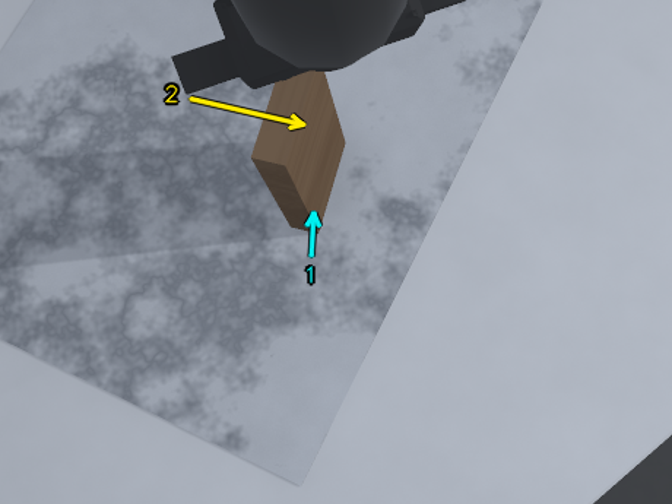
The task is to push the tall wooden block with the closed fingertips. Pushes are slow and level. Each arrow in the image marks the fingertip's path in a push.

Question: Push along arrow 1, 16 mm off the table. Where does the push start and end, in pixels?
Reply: From (311, 255) to (313, 213)

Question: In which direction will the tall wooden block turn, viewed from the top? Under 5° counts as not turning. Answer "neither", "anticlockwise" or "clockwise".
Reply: neither
